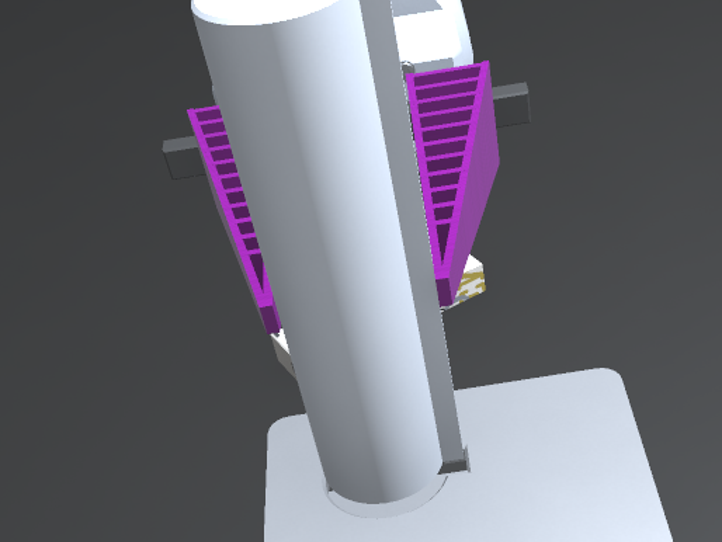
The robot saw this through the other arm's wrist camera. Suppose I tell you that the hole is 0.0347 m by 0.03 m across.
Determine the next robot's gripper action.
It's lined up and straight, so guide it straight in.

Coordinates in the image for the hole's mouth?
[385, 470]

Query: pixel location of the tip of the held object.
[384, 462]

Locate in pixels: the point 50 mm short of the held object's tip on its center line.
[344, 292]

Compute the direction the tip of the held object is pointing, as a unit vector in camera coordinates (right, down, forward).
[0.13, 0.71, 0.70]

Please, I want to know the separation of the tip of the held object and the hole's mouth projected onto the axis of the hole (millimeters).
3 mm

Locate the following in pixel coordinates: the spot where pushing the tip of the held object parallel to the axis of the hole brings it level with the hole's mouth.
[386, 470]

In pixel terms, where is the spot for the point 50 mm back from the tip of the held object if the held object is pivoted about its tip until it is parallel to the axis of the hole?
[344, 292]
